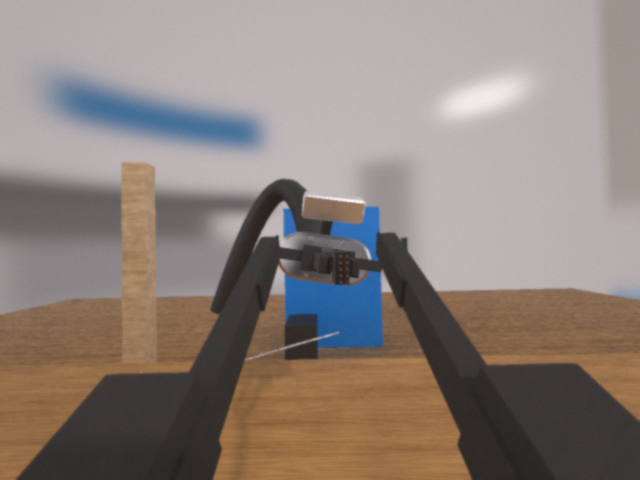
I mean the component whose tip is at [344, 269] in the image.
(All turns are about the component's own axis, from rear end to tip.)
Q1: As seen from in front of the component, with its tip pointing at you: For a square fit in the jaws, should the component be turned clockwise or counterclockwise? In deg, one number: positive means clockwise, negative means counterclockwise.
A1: +9
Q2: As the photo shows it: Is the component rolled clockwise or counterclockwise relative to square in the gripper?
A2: Counterclockwise
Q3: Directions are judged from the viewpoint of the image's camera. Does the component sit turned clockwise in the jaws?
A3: No
